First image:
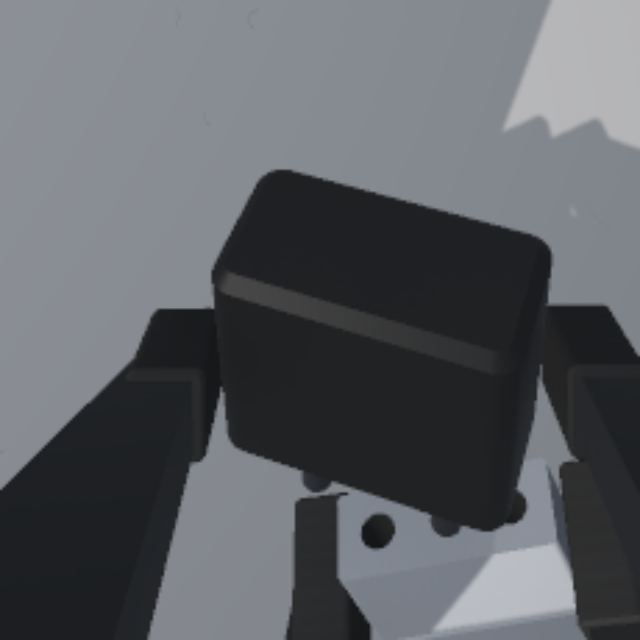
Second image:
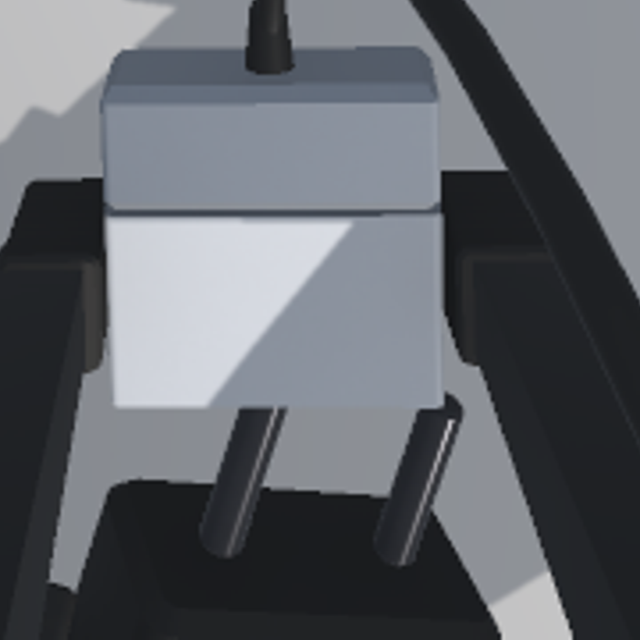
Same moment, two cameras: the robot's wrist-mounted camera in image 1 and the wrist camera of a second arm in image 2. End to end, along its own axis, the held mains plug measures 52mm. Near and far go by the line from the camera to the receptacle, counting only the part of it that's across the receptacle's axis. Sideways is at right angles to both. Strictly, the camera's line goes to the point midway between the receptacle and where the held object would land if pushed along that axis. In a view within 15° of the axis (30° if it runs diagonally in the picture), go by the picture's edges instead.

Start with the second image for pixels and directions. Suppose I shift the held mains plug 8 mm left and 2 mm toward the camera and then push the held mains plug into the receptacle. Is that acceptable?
Not yet. Tilt the held mains plug's rear end 18.4 deg right, pivoting on its tip. Turn it 20.0 deg counterclockwise, as seen from its rear end. Then make that move, and push it straight in.
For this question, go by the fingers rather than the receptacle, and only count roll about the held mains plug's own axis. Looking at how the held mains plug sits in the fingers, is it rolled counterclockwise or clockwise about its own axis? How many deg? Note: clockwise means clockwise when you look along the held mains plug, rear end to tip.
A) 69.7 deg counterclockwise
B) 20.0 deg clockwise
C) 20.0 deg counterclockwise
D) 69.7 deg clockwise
B
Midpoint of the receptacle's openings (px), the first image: (442, 519)
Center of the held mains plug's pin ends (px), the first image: (380, 501)
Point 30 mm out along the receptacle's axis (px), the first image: (375, 401)
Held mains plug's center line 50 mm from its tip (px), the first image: (382, 266)
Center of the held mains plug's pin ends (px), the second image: (359, 392)
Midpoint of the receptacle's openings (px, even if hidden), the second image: (277, 371)
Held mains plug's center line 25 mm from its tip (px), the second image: (284, 615)
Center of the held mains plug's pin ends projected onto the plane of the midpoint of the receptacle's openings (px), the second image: (359, 359)
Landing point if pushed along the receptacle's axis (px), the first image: (388, 513)
